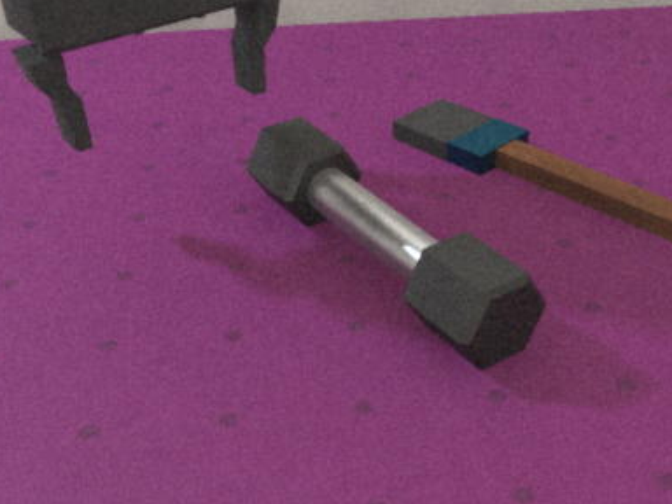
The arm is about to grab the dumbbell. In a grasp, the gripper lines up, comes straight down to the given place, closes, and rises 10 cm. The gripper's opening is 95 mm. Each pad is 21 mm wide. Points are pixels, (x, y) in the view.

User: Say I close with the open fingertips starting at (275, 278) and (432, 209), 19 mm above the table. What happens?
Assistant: It's held firmly, and lifts cleanly.
